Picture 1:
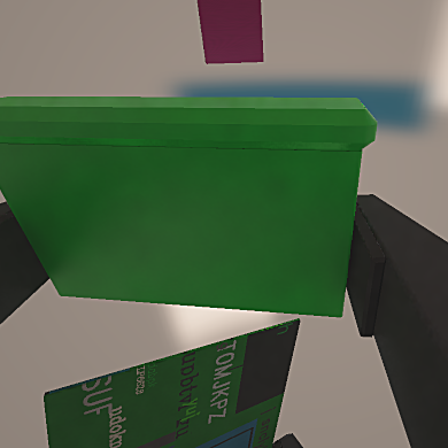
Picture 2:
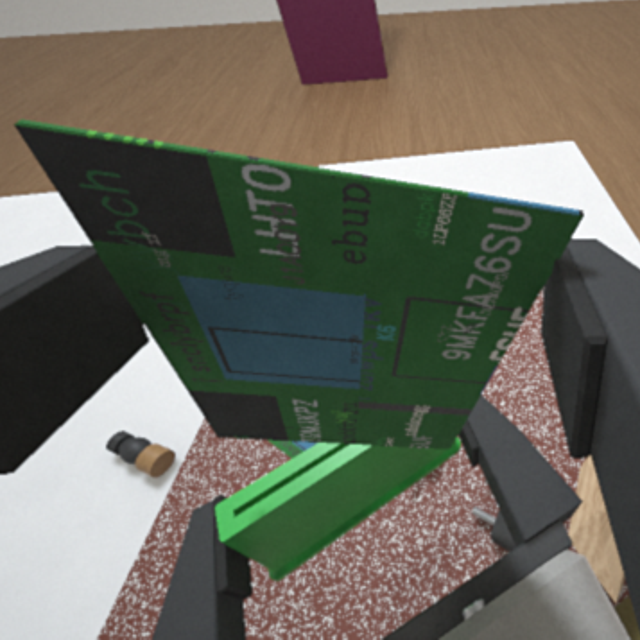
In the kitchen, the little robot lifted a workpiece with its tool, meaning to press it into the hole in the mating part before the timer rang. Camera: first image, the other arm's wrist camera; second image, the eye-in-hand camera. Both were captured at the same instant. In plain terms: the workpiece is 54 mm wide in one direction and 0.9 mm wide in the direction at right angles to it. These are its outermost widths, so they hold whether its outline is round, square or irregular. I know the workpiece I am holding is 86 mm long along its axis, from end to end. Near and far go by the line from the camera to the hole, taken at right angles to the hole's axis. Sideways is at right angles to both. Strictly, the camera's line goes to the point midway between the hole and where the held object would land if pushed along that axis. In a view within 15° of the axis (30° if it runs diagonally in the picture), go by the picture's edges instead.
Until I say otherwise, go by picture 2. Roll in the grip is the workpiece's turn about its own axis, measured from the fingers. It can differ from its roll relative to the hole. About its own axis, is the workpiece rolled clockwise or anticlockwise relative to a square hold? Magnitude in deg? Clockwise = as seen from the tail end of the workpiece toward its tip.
0°
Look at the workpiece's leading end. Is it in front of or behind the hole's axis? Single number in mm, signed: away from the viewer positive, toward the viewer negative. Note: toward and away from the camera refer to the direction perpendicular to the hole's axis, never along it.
-5.3
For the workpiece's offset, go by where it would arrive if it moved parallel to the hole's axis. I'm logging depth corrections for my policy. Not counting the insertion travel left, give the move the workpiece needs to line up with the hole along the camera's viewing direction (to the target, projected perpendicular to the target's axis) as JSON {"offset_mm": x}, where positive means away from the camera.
{"offset_mm": 5.3}
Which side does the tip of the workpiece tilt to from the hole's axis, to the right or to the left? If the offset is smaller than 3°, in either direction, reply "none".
left
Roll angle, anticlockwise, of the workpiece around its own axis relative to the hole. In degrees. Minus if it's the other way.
-32
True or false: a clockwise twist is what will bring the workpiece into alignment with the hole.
False
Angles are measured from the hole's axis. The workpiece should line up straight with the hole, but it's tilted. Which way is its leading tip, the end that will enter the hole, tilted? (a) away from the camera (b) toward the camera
a
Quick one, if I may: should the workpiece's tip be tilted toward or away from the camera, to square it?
Toward
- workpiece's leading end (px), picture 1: (199, 348)
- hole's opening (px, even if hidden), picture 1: (201, 288)
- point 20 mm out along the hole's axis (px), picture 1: (213, 343)
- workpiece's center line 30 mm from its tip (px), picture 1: (190, 438)
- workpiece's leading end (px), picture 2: (339, 442)
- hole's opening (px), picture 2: (343, 445)
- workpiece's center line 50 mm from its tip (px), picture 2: (337, 343)
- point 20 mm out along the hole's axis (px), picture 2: (323, 412)
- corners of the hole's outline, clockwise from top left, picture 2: (235, 508), (429, 388), (432, 393), (236, 516)
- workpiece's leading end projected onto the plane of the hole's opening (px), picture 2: (351, 462)
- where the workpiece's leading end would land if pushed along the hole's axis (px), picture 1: (189, 309)
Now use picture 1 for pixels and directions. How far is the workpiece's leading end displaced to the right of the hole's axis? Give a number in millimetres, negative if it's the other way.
-3.2
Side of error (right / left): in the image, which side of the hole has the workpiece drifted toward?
Left
